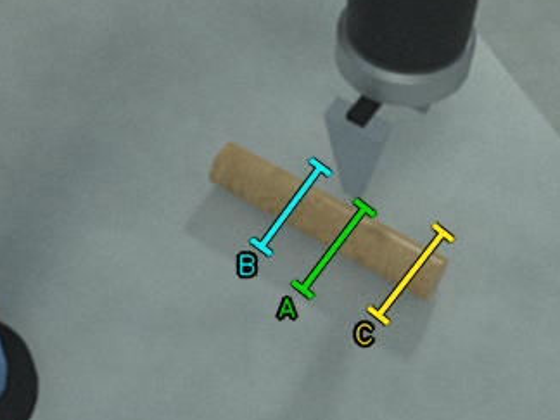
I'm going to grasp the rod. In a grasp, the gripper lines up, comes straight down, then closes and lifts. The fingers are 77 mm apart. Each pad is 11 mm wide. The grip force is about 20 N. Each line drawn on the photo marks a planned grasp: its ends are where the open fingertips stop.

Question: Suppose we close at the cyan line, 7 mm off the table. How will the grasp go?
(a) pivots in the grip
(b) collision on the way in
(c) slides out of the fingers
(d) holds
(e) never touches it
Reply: d
